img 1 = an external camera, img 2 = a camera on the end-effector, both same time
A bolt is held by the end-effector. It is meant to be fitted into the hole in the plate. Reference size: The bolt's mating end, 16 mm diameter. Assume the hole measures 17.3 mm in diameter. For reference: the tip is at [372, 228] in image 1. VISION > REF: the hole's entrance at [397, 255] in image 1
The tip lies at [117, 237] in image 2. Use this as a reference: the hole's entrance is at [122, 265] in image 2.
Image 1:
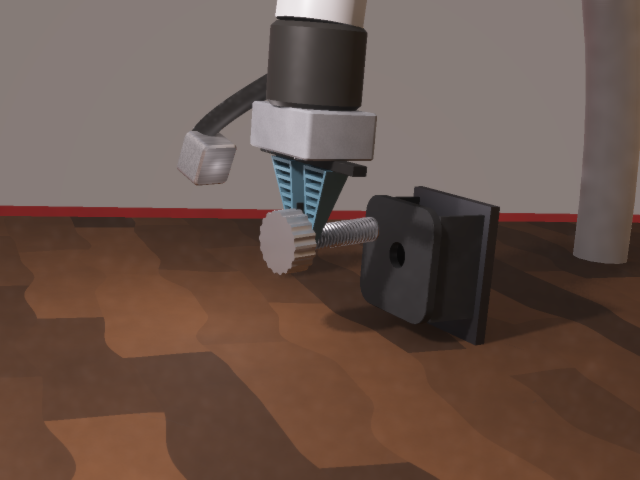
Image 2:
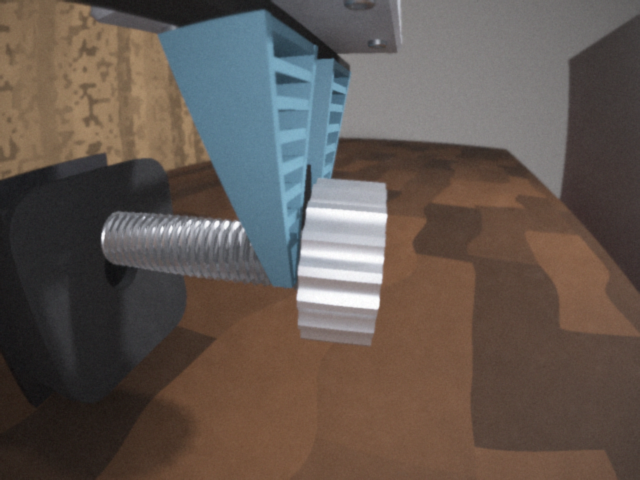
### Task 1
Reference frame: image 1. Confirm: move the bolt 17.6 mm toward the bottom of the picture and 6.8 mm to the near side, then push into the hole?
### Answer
Not yet. Tilt the bolt's tail end 5° toward the top of the picture and 5° to the far side, pivoting on its tip. Then make that move, and guide it straight in.
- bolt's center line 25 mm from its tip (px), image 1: [341, 233]
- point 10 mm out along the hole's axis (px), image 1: [384, 255]
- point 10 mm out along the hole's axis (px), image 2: [141, 269]
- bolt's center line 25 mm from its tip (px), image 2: [187, 245]
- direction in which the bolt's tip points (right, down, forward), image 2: [-0.99, -0.09, 0.12]
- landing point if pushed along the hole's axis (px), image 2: [90, 234]
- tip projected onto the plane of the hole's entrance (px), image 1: [389, 228]
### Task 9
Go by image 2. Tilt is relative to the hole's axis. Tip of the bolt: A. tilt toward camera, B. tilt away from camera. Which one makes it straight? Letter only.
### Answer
B
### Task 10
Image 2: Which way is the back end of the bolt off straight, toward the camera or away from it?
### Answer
Away from the camera, by 7°.
